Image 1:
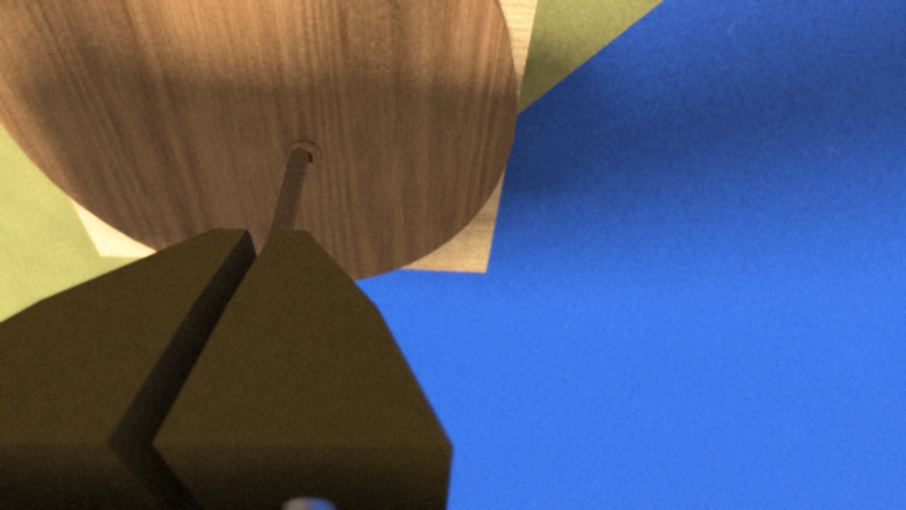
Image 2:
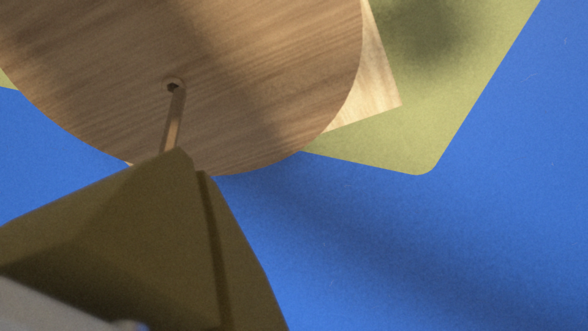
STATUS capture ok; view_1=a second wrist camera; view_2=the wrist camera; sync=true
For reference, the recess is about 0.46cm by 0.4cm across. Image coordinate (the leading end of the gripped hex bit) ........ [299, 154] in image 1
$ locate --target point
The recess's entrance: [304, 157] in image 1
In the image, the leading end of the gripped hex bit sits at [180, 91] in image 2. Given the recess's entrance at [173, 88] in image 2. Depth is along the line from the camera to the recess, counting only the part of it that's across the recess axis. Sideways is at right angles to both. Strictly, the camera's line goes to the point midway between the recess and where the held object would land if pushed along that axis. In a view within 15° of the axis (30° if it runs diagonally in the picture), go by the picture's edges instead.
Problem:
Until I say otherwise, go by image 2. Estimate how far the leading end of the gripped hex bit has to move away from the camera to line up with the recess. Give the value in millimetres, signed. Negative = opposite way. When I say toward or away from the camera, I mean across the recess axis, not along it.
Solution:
3
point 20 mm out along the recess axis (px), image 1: [287, 216]
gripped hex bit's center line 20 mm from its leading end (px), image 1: [285, 213]
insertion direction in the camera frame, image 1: [-0.01, -0.73, 0.68]
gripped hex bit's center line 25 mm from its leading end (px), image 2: [168, 146]
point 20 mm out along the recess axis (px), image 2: [159, 128]
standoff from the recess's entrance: 4 mm
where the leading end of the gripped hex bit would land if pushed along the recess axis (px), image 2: [182, 84]
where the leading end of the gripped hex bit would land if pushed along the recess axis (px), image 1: [302, 144]
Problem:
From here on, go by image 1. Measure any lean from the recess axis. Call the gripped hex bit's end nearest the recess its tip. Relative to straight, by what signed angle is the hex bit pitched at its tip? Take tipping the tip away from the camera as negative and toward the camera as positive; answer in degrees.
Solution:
-3°
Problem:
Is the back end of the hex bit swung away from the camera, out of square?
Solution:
No
